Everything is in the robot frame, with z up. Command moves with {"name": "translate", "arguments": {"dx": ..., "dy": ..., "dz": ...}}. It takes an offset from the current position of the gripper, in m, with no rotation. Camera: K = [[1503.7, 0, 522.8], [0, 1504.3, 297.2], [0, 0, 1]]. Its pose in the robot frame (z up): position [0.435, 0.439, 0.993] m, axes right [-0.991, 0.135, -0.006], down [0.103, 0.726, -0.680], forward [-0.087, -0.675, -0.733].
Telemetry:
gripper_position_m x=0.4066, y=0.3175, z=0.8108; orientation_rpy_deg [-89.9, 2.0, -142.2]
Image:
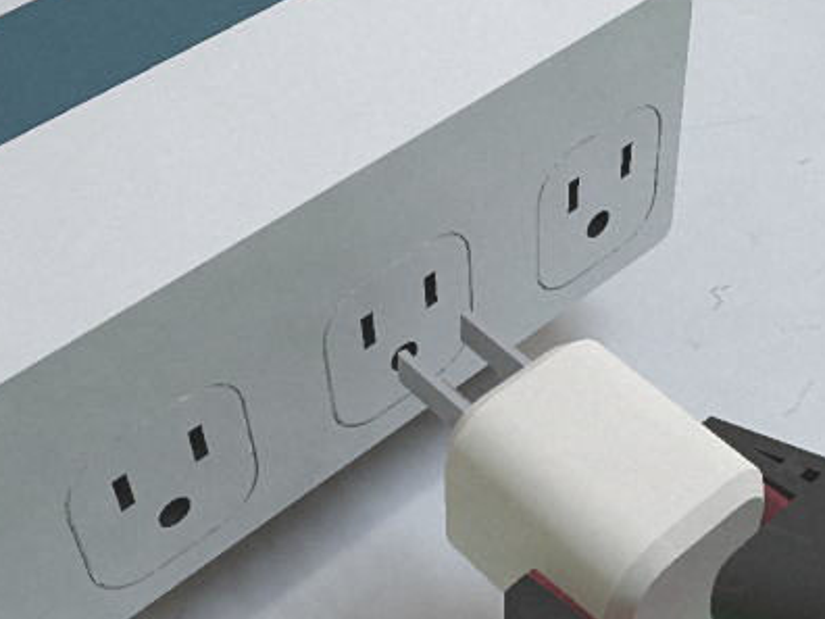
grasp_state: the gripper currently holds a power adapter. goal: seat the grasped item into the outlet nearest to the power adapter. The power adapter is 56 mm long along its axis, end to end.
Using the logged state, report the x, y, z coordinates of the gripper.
x=0.4066, y=0.3175, z=0.8108

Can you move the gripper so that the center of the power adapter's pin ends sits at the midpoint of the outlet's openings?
{"name": "translate", "arguments": {"dx": 0.0042, "dy": -0.0058, "dz": 0.0020}}
